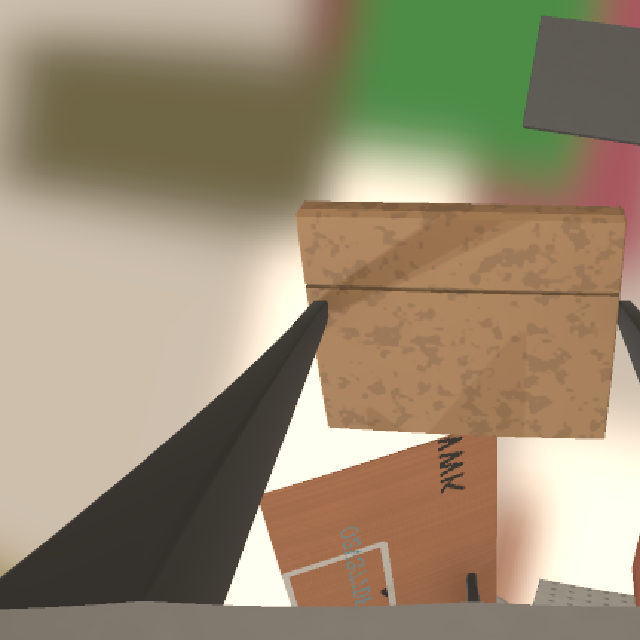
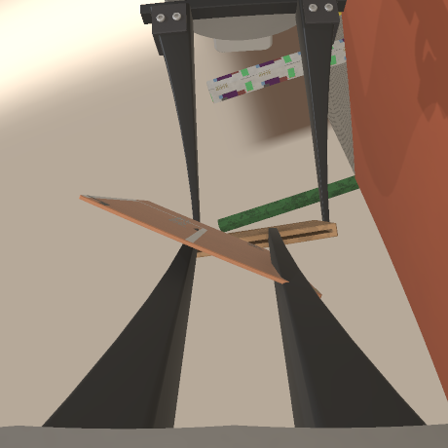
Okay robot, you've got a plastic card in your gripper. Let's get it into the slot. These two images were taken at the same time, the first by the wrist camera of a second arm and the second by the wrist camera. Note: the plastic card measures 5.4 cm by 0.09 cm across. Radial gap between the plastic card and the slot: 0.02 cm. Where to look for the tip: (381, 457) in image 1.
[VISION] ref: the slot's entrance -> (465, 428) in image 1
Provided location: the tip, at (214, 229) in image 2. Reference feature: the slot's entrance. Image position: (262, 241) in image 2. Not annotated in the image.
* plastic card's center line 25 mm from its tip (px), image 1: (391, 534)
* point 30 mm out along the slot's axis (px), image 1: (468, 520)
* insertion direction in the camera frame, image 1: [-0.02, -0.88, -0.48]
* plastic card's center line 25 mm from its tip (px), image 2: (211, 232)
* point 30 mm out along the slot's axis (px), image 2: (267, 247)
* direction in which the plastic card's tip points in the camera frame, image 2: [0.00, 0.04, 1.00]
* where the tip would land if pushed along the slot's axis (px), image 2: (214, 229)
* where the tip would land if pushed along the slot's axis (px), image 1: (380, 447)
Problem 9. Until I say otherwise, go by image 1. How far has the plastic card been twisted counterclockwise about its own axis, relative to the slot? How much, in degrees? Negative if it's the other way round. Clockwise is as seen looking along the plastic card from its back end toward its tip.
-30.7
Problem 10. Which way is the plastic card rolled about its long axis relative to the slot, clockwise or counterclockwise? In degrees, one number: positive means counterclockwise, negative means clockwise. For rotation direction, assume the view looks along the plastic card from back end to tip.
-30.7
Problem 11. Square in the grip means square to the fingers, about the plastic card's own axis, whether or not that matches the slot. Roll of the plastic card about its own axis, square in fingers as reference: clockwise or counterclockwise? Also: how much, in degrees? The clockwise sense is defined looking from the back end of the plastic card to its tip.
clockwise, 22.5 deg
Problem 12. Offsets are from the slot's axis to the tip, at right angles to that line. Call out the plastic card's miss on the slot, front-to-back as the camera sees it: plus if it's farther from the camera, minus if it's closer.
-4.0 mm
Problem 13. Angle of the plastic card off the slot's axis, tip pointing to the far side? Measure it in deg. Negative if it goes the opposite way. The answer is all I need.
0.0
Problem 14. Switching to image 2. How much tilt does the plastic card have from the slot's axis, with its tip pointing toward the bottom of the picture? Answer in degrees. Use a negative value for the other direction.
0.0
